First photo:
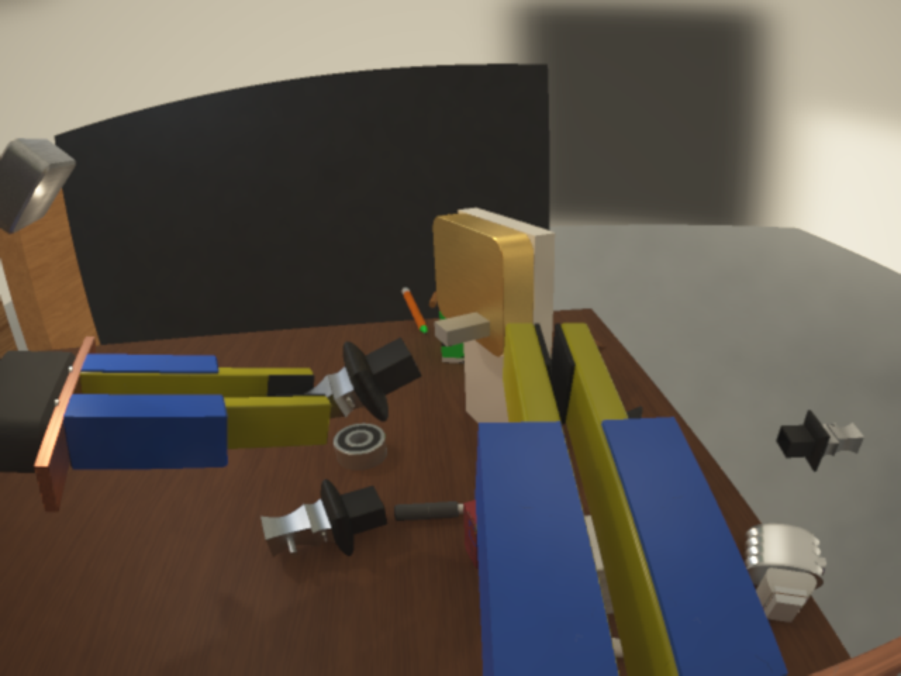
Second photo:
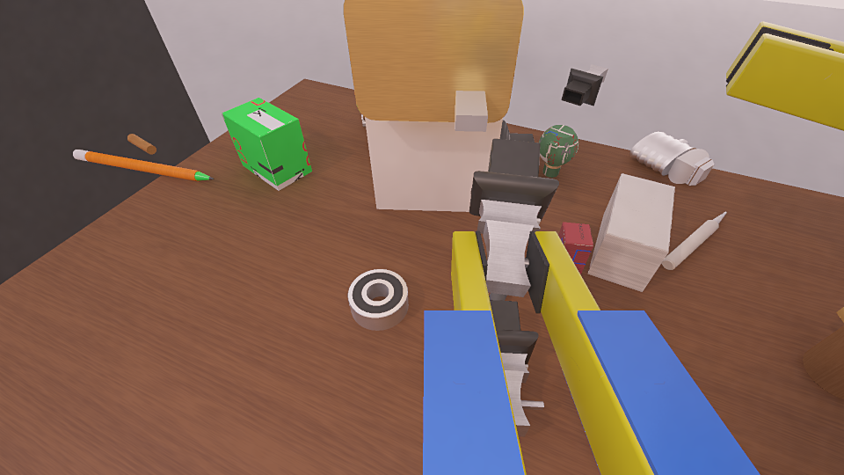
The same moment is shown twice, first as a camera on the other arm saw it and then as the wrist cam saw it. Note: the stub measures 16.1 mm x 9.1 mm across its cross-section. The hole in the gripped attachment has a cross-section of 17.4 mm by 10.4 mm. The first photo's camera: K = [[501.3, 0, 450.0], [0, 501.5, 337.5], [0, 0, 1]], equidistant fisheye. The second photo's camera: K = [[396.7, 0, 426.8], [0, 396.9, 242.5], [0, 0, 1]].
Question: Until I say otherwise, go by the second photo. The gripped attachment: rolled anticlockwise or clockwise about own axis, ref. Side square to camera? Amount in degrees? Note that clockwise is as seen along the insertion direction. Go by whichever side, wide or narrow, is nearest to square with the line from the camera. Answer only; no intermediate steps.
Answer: Clockwise, 6.1 degrees
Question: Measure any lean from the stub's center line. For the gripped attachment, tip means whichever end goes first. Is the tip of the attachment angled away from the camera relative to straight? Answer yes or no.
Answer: no
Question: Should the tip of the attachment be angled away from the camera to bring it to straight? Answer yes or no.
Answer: yes
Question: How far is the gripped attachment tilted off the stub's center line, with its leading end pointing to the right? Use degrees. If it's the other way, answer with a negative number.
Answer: +10.2
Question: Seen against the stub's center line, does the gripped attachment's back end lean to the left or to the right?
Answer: Left
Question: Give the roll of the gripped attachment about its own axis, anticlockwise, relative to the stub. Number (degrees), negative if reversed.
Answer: 0.0
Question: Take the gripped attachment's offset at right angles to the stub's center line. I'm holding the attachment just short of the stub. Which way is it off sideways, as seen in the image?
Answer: Right.
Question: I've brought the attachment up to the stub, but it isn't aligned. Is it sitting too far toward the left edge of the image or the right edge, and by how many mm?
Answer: The right edge, 19.0 mm
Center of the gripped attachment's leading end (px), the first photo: (411,356)
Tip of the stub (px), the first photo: (440,333)
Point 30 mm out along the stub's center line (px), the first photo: (389,346)
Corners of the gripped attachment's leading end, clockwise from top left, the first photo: (400,336), (411,354), (422,376), (411,357)
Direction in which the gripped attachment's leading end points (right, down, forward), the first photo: [0.88, -0.46, 0.12]
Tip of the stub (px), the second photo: (471,123)
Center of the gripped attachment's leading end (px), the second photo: (514,150)
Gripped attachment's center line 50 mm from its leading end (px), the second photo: (505,247)
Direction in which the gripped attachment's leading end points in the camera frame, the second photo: [0.16, -0.90, 0.40]
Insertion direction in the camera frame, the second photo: [0.05, -0.73, 0.68]
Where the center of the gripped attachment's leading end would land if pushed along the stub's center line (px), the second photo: (509,122)
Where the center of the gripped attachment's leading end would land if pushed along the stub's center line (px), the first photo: (456,344)
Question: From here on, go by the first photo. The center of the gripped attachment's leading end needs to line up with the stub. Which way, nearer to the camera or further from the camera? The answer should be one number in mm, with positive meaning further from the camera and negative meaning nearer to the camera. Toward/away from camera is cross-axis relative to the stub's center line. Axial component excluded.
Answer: +17.6
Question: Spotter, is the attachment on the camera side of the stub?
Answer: Yes
